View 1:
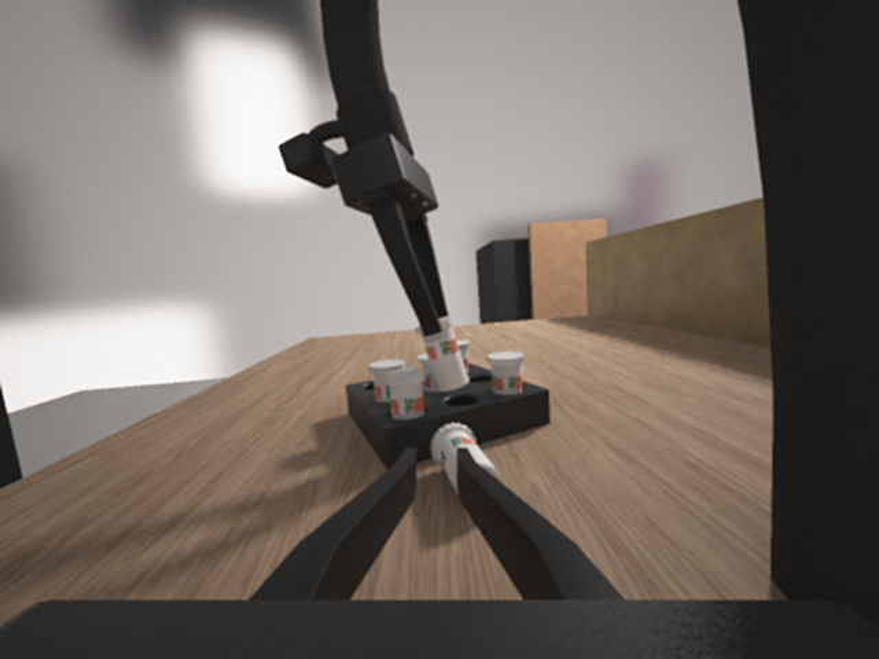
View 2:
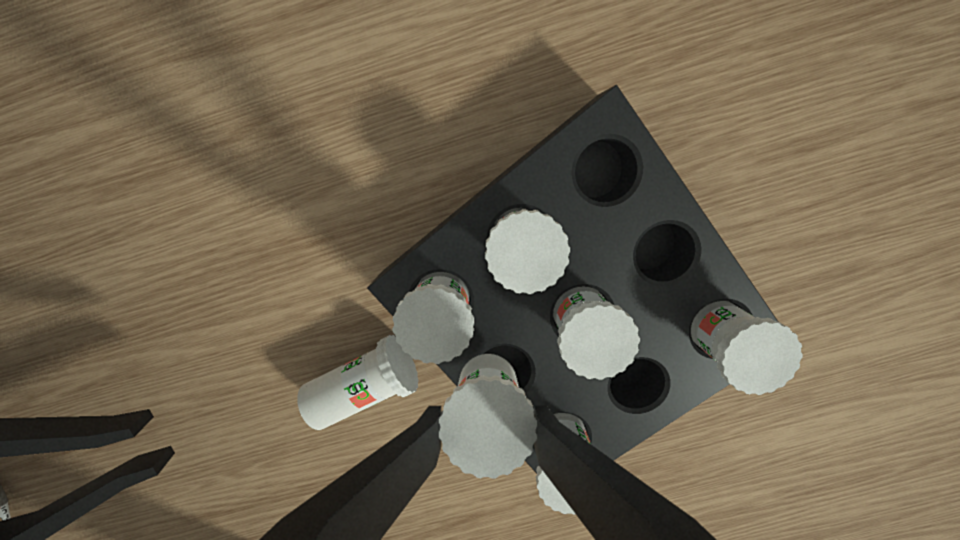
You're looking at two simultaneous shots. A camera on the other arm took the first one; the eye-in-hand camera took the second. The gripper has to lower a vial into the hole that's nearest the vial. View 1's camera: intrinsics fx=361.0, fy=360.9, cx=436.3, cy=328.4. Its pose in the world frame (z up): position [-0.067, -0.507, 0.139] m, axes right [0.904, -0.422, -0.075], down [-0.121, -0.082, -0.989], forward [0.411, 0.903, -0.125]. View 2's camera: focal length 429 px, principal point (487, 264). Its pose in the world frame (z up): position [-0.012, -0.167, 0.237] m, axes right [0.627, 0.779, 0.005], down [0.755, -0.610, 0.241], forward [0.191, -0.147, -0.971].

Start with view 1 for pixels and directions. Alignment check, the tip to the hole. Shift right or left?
right

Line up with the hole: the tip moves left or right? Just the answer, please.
right

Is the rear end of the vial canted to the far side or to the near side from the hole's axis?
far side

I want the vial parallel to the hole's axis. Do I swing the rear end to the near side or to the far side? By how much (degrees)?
near side, 3°

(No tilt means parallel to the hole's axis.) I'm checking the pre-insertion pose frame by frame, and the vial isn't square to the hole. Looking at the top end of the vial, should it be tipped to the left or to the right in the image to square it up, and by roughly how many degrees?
To the right, about 14°

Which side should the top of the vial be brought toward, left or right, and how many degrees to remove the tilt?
Right, 14°

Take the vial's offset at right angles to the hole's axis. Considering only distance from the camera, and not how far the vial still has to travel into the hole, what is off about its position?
It is too close to the camera

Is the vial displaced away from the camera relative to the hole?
No
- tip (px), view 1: (454, 386)
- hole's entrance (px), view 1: (460, 399)
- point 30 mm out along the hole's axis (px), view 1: (458, 367)
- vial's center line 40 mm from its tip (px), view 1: (440, 343)
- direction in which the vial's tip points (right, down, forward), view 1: [0.31, 0.95, 0.07]
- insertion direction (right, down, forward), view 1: [0.08, 0.99, 0.12]
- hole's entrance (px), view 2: (503, 373)
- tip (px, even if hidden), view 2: (487, 381)
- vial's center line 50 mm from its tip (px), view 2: (487, 419)
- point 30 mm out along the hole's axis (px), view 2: (506, 405)
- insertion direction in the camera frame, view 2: [-0.01, -0.24, 0.97]
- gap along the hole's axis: 15.2 mm
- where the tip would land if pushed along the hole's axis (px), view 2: (487, 367)
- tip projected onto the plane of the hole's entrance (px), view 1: (455, 402)
